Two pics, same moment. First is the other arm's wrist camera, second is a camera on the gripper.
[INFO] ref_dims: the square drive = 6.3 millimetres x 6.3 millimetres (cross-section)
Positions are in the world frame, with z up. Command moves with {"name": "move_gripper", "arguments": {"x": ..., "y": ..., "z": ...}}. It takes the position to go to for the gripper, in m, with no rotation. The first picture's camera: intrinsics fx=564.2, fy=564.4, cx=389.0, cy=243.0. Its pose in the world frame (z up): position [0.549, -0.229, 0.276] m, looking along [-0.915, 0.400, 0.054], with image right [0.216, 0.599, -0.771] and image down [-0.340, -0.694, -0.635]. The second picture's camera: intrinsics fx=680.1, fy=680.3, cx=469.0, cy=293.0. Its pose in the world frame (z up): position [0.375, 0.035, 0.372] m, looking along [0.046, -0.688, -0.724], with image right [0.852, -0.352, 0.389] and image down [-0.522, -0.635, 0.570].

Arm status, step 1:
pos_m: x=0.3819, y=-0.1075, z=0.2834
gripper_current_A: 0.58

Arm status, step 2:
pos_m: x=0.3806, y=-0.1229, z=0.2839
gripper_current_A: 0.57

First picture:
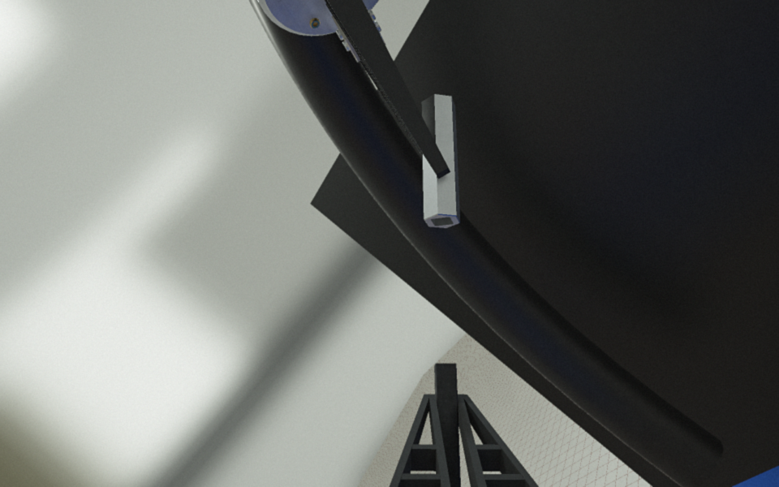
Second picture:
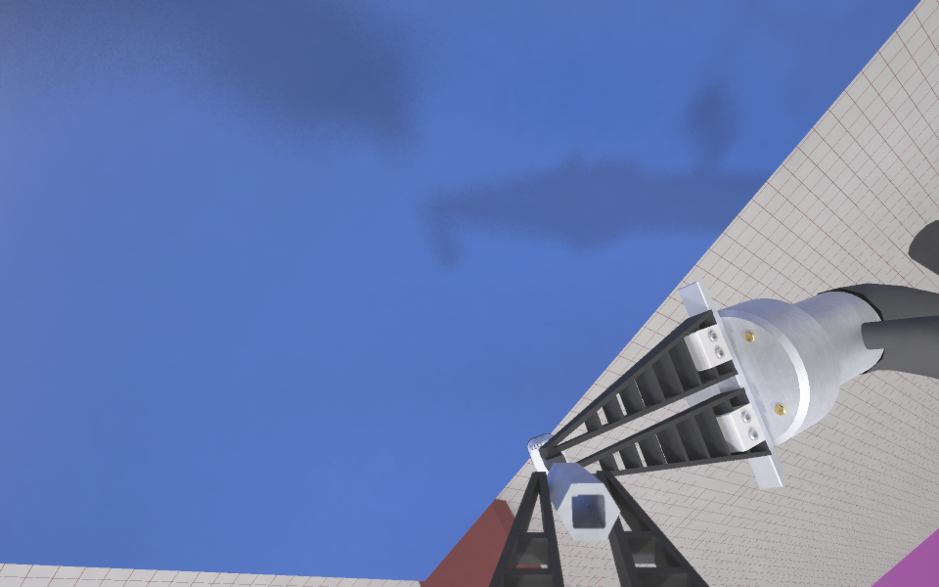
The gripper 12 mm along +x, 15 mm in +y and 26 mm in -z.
{"name": "move_gripper", "arguments": {"x": 0.3926, "y": -0.1079, "z": 0.2579}}
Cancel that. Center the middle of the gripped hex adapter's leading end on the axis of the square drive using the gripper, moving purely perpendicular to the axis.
{"name": "move_gripper", "arguments": {"x": 0.3825, "y": -0.1236, "z": 0.2848}}
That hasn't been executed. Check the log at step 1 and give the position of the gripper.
x=0.3819, y=-0.1075, z=0.2834
